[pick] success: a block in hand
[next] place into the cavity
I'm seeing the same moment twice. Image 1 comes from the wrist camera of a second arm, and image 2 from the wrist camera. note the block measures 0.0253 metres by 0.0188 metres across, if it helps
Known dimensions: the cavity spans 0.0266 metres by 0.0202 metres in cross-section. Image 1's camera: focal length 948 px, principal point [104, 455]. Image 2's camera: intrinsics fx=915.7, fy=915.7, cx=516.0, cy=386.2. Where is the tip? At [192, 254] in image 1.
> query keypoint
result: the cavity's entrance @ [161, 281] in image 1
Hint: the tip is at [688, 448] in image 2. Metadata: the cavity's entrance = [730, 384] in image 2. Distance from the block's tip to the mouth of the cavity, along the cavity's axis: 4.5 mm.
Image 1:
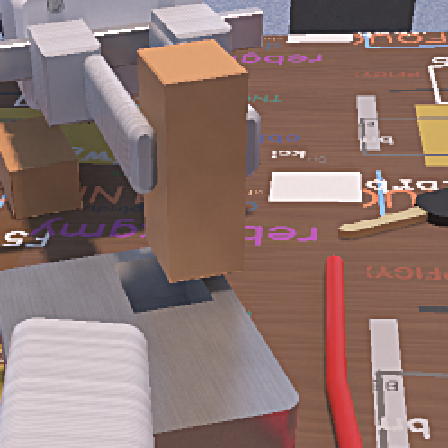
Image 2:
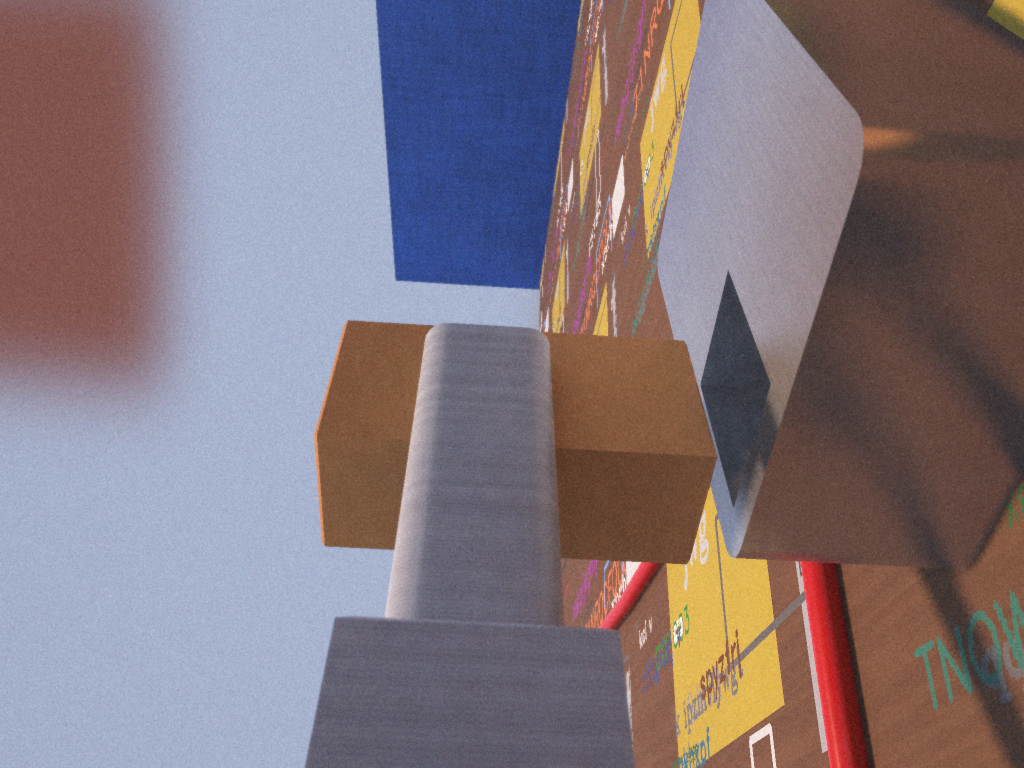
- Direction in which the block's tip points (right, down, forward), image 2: [1.00, 0.06, 0.05]
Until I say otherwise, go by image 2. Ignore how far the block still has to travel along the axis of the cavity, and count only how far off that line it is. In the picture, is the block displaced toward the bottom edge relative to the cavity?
Yes
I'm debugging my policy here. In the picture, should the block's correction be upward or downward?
Upward
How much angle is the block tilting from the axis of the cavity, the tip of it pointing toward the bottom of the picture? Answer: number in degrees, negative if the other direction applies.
0
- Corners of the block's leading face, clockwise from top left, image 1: [147, 239], [212, 229], [241, 271], [171, 282]
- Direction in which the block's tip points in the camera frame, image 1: [0.07, 0.77, 0.63]
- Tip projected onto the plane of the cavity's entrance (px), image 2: [720, 450]
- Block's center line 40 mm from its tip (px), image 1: [190, 97]
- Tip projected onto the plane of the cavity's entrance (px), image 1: [192, 270]
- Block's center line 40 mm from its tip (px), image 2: [396, 432]
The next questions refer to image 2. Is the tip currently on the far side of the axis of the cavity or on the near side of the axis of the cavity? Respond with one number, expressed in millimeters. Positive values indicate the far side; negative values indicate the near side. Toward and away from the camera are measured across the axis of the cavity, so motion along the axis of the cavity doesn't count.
3.3
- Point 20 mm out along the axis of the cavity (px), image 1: [158, 208]
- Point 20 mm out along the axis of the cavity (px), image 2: [582, 375]
